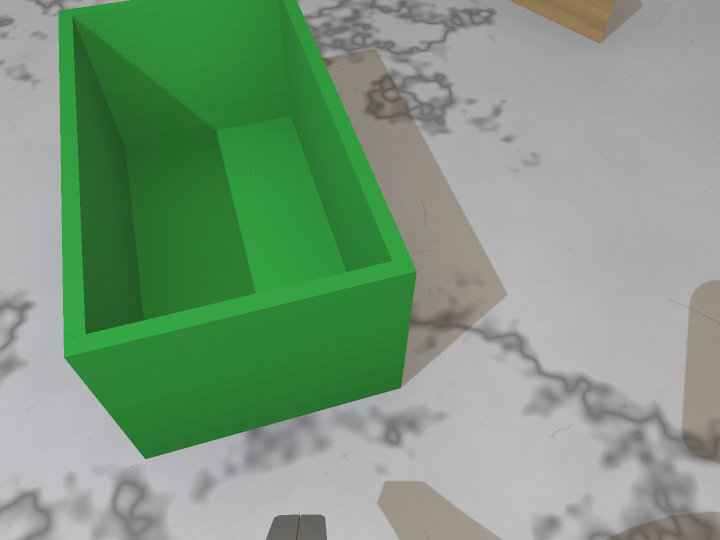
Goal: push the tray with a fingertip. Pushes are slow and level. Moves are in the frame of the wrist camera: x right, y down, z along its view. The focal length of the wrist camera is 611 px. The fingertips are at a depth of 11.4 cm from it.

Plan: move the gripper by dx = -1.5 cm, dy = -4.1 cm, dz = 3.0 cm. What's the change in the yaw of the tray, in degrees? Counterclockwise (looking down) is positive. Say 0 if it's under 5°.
0

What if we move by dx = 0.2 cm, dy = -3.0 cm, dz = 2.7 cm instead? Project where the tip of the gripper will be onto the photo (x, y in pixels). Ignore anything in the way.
(321, 342)

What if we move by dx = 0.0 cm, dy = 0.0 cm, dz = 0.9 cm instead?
(304, 505)

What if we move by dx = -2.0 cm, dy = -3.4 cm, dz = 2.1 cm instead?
(219, 329)

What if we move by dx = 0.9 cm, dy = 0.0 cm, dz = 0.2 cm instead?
(351, 518)
